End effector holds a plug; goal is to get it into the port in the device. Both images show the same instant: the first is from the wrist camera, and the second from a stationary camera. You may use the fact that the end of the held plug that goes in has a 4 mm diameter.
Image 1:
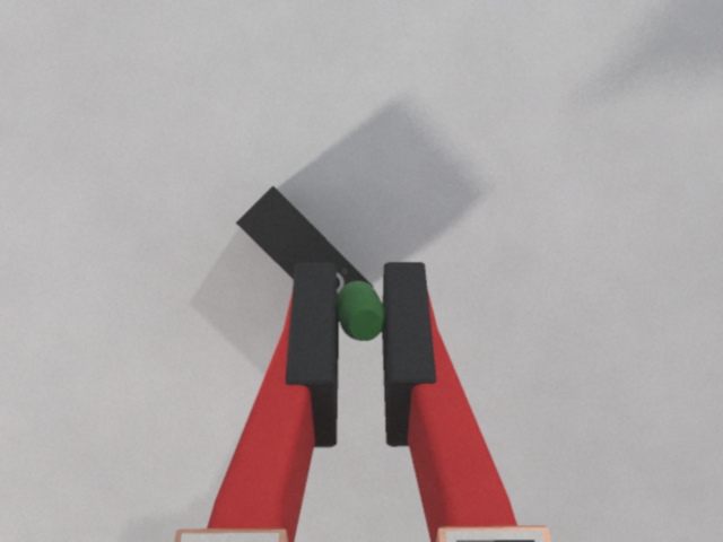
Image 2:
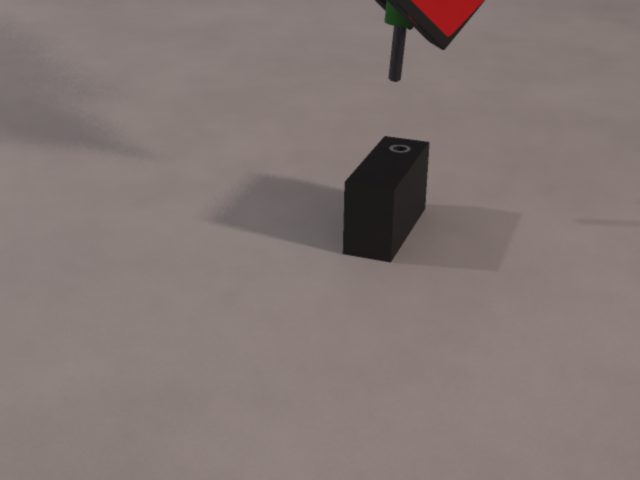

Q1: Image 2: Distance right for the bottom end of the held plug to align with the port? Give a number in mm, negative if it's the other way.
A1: +3
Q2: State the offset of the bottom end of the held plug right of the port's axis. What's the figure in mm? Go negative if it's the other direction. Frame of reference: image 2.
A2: -3
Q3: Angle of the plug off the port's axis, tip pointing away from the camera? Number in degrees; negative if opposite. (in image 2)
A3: -1
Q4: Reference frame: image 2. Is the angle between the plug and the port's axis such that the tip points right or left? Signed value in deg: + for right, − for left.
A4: -4
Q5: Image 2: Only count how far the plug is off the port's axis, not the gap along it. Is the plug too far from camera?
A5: Yes
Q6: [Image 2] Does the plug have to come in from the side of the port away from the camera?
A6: Yes
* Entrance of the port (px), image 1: (332, 283)
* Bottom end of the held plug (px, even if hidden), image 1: (352, 288)
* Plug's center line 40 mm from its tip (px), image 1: (364, 323)
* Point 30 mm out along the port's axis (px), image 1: (337, 295)
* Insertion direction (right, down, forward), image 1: [-0.08, -0.08, 0.99]
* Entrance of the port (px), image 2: (399, 148)
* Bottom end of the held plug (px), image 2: (394, 80)
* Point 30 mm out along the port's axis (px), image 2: (404, 56)
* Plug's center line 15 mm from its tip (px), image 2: (399, 32)
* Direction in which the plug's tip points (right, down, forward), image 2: [-0.08, 0.90, 0.43]
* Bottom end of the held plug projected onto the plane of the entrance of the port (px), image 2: (391, 144)
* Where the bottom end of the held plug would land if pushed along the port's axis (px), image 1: (347, 280)
